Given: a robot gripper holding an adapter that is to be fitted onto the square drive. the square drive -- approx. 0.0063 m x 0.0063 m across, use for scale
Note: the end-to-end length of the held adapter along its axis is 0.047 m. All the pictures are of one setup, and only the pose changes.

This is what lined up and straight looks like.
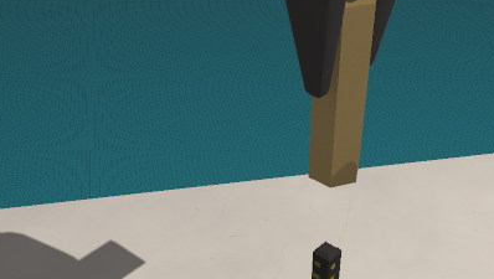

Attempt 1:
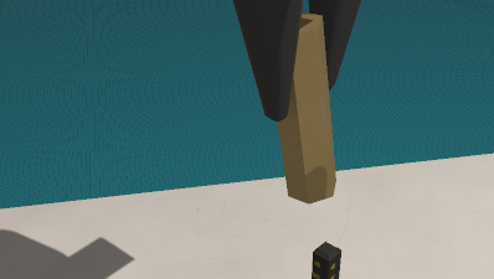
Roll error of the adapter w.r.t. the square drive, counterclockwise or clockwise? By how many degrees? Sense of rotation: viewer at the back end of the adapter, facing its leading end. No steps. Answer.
0 degrees
